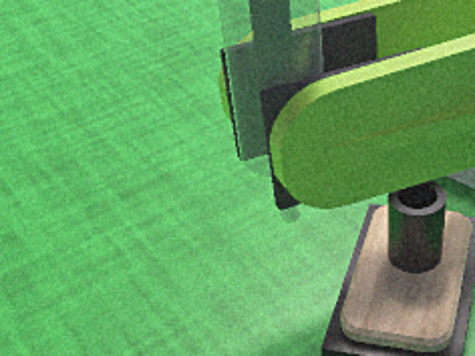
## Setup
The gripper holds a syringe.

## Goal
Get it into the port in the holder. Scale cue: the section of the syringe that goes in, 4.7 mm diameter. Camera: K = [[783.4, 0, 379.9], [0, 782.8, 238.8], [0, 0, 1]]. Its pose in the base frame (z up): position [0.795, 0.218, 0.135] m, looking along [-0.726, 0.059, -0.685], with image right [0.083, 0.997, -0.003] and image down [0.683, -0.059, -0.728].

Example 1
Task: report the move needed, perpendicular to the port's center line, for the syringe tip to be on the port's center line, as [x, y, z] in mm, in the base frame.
[-4.6, 27.0, 0.0]

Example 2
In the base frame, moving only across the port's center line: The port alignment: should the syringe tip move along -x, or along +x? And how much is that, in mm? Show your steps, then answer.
Move right ≈ 26.8 mm, along [0.04, 1.00, 0.00]
Move farther from the camera ≈ 5.6 mm, along [-1.00, 0.04, 0.00]
x: 26.8 × 0.04 + 5.6 × -1.0 = -4.5 mm
Answer: -x, 4.5 mm

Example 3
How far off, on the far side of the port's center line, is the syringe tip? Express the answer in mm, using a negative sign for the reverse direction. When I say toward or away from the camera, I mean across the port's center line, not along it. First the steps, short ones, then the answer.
Leading end at (290, 216), port at (417, 195)
Gap along the axis ≈ 0.2 mm
Pushed straight in, it lands at (290, 217)
Its miss has a component of 17.5 px closer to the camera
Scale that way ≈ 3.1 px/mm
Offset = 17.5 / 3.1 = 5.6 mm
Answer: -5.6

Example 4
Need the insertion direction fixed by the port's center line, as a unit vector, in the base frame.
[0.00, 0.00, -1.00]

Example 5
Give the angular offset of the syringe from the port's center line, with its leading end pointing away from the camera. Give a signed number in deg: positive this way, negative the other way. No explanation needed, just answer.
1

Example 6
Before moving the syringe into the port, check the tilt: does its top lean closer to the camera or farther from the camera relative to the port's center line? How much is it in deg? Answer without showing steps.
closer, 1°

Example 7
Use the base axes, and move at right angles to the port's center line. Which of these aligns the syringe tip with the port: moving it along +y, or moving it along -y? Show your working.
Move right ≈ 26.8 mm, along [0.04, 1.00, 0.00]
Move farther from the camera ≈ 5.6 mm, along [-1.00, 0.04, 0.00]
y: 26.8 × 1.0 + 5.6 × 0.04 = 27.0 mm
Answer: +y

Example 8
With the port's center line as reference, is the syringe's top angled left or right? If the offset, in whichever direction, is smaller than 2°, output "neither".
neither
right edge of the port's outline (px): (437, 195)
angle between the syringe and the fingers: 91°
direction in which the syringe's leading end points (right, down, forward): [-0.01, 0.72, 0.70]
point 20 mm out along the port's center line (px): (420, 117)
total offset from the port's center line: 27.4 mm
